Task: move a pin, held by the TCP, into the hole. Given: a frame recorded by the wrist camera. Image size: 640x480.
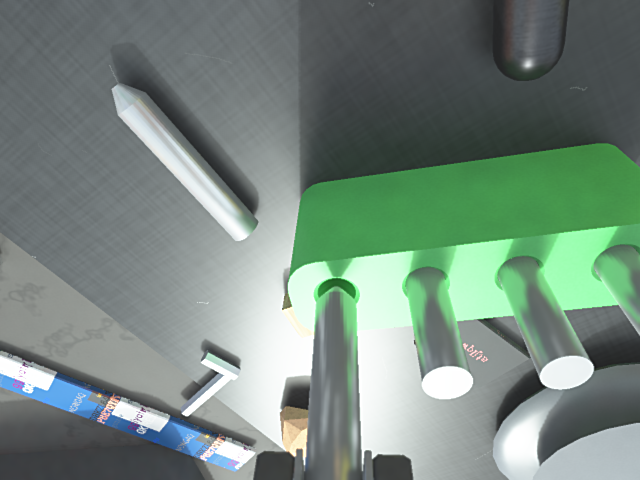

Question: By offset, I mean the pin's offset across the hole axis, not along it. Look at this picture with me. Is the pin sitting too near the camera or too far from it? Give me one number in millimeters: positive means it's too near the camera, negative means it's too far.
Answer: +3.8 mm
